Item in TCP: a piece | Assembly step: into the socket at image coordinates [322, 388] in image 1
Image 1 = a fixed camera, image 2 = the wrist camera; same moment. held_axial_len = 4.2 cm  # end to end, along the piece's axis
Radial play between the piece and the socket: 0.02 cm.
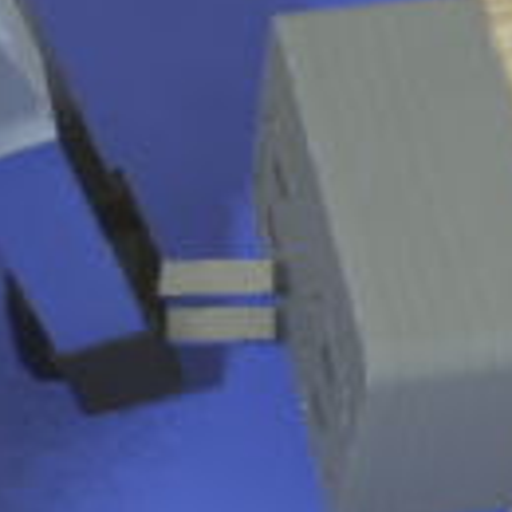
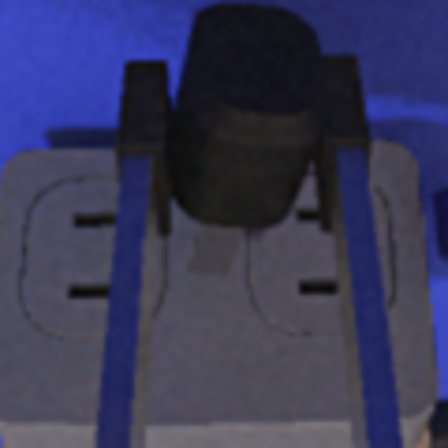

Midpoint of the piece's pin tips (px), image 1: [275, 302]
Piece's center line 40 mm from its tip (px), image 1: [26, 308]
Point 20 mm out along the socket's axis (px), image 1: [196, 405]
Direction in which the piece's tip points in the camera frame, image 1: [0.99, -0.01, -0.10]
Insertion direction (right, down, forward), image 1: [0.98, -0.14, 0.10]
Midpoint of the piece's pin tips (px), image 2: [206, 236]
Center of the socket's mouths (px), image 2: [93, 254]
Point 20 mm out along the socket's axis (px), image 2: [76, 195]
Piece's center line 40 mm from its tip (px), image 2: [259, 66]
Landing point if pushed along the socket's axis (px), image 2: [207, 247]
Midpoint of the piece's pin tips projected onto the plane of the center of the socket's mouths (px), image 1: [298, 299]
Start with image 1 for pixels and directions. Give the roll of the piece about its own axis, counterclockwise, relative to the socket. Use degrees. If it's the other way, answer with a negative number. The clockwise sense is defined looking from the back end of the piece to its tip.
0
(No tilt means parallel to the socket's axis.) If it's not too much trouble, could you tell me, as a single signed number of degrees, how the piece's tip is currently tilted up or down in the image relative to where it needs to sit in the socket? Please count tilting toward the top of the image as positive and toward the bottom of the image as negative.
-6°
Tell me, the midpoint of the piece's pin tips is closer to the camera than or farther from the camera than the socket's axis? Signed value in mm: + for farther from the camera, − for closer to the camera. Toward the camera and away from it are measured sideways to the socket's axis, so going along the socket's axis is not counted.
10.9
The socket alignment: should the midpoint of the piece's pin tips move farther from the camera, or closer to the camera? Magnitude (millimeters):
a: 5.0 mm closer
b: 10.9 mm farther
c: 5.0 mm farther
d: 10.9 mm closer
d
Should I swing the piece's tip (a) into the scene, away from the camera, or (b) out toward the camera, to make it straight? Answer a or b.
a
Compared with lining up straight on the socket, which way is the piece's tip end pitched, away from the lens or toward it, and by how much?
Toward the lens, 13°
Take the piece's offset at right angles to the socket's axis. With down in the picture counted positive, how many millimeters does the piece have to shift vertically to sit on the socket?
14.4 mm
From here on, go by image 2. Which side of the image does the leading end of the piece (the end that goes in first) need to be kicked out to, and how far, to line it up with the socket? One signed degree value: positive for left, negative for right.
-13°
